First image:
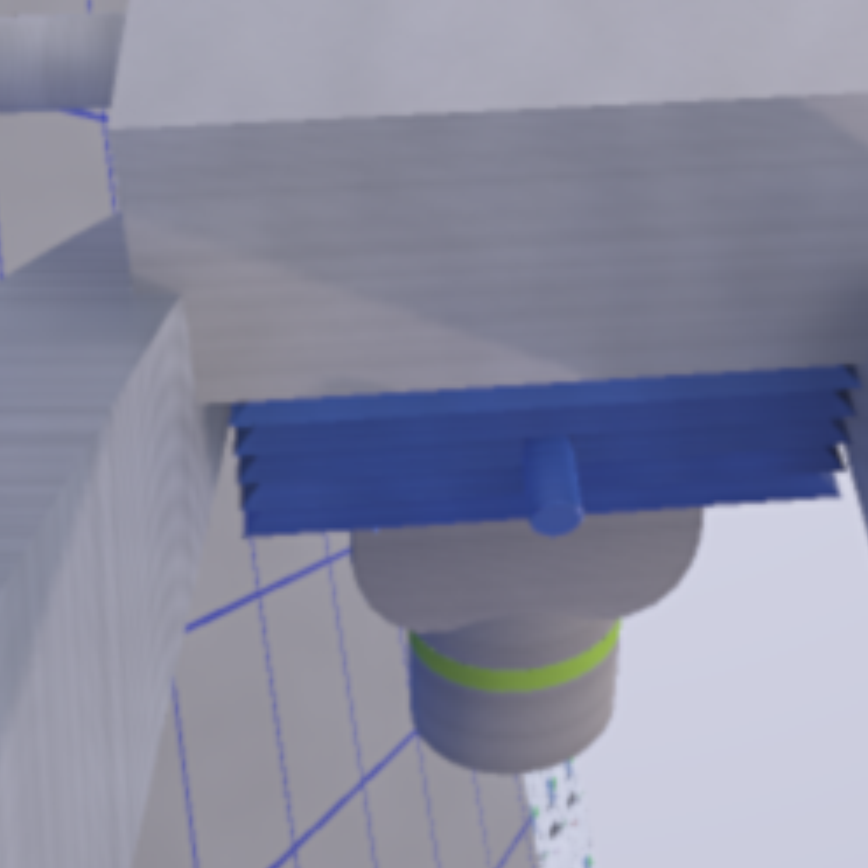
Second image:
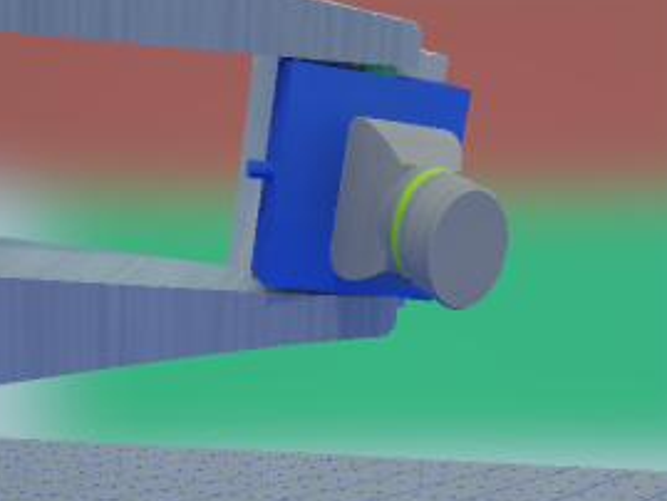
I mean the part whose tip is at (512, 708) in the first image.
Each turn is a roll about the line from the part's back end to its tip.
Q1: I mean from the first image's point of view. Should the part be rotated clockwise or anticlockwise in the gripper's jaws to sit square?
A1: clockwise

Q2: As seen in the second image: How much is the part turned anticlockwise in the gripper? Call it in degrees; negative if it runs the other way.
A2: -5

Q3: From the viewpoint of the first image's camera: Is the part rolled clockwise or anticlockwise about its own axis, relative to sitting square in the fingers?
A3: anticlockwise
